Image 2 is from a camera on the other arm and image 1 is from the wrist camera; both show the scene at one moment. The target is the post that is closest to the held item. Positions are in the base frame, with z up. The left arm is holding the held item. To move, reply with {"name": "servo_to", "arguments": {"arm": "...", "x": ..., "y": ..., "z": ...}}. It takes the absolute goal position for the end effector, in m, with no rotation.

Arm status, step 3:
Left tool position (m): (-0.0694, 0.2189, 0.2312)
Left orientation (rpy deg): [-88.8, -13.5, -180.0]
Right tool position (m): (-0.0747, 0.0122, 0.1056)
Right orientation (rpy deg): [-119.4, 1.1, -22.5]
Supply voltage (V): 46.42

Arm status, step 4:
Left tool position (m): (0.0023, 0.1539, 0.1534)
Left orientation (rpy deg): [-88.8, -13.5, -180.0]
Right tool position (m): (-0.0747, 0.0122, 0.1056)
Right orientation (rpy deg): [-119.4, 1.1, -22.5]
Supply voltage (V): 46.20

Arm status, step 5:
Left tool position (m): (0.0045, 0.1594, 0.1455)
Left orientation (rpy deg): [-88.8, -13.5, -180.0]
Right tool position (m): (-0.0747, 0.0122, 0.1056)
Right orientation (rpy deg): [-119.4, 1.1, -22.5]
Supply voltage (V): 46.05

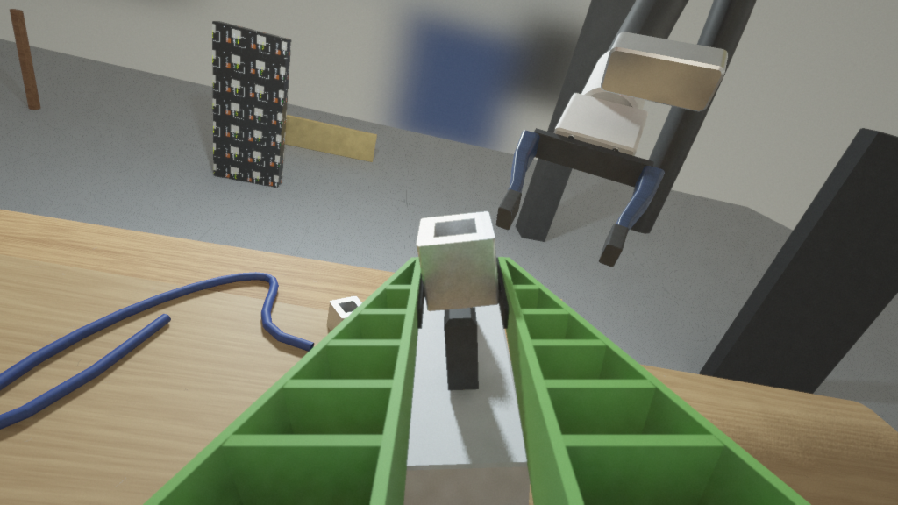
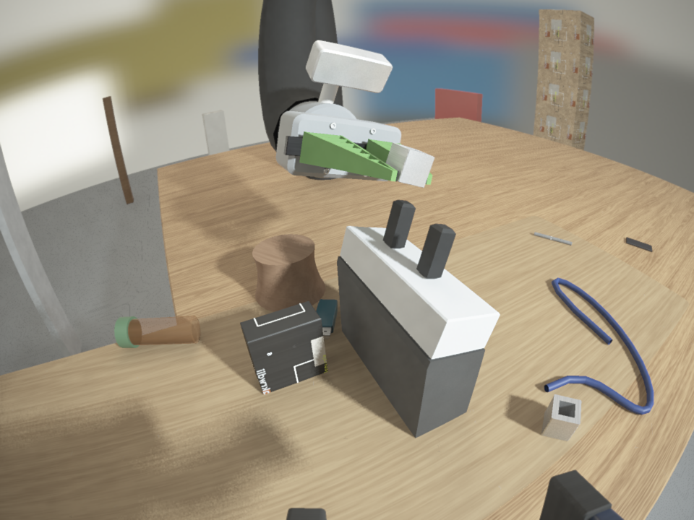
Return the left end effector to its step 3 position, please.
{"name": "servo_to", "arguments": {"arm": "left", "x": -0.0694, "y": 0.2189, "z": 0.2312}}

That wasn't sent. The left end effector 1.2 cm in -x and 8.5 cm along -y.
{"name": "servo_to", "arguments": {"arm": "left", "x": -0.0075, "y": 0.0744, "z": 0.1455}}
